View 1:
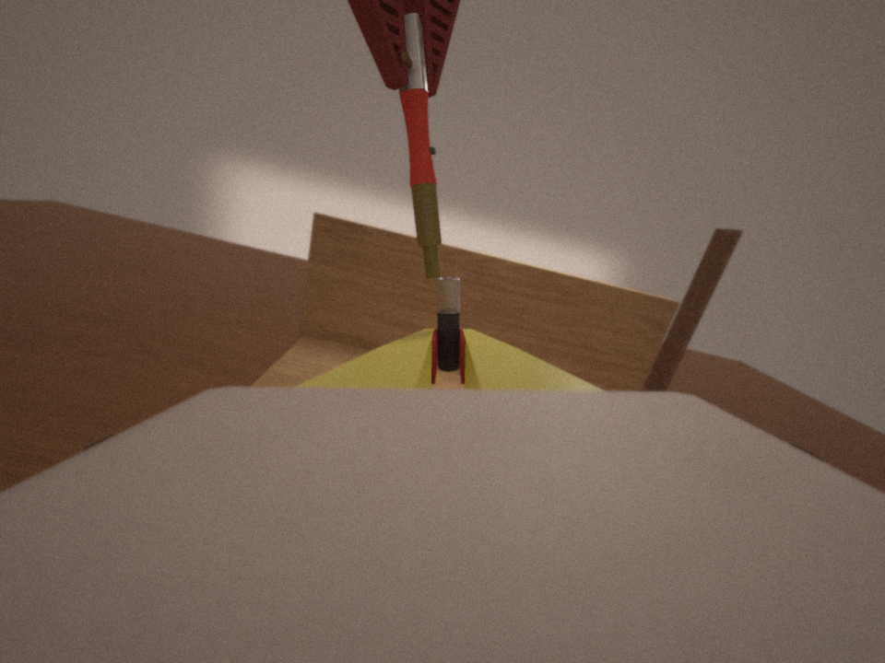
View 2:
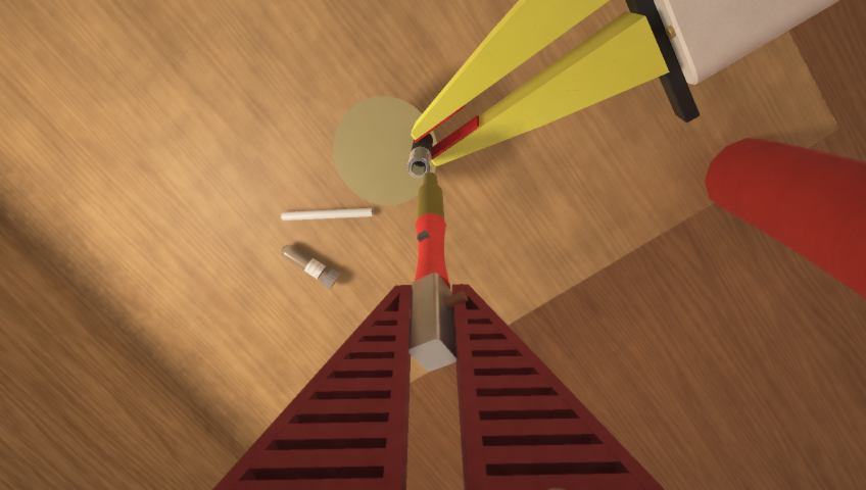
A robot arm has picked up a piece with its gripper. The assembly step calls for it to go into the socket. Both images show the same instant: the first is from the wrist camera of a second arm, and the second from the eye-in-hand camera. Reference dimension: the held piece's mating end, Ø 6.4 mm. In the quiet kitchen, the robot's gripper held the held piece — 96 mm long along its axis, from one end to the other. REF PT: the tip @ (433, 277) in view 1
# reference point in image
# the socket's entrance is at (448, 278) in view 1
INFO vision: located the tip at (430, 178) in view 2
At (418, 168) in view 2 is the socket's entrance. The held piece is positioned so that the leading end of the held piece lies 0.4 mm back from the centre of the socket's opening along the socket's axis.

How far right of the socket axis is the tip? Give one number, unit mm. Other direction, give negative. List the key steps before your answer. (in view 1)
Tip at (433, 277), socket at (448, 278)
Gap along the axis ≈ 0.4 mm
Pushed straight in, it lands at (433, 278)
Its miss has a component of 15.1 px left
Scale that way ≈ 2.29 px/mm
Offset = 15.1 / 2.29 = 6.6 mm
Final answer: -6.6
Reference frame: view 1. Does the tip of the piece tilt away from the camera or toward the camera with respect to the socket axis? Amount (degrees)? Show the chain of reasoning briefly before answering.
If it were straight, the piece would be seen about 84° from end-on
It's seen about 85° from end-on
Its tail end leans 85 - 84 = 1° away from the camera, so its tip points toward the camera
Final answer: Toward, 1 degree
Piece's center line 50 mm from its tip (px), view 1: (420, 154)
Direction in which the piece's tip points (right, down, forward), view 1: [0.10, 0.97, 0.23]
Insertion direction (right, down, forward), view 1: [0.01, 0.97, 0.25]
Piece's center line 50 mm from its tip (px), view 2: (431, 245)
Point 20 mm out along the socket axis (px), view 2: (415, 186)
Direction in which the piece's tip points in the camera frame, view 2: [-0.01, -0.60, 0.80]
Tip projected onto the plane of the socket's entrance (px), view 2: (430, 178)
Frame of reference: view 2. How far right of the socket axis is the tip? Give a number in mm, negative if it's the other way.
5.5
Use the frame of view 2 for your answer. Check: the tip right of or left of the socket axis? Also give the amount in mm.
Right, 5.5 mm
